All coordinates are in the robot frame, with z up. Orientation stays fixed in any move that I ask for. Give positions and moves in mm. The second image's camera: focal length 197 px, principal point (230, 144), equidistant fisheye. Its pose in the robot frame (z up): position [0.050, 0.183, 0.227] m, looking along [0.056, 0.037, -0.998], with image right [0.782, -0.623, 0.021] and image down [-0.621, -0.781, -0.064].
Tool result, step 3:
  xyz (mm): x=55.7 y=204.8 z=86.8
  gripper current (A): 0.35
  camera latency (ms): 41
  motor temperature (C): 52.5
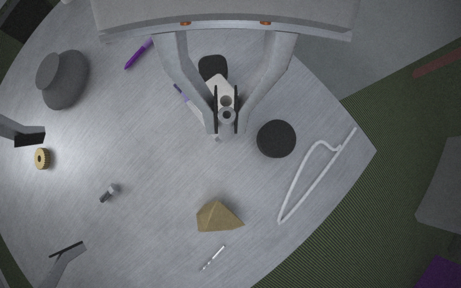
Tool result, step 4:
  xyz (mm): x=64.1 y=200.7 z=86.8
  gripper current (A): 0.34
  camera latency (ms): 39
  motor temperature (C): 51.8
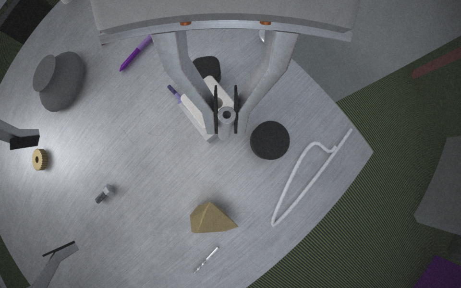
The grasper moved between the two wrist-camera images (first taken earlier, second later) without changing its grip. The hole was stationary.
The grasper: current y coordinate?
200.7
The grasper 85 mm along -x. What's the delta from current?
x=-85.0 y=0.0 z=0.0
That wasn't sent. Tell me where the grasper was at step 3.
x=55.7 y=204.8 z=86.8
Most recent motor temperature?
51.8 C
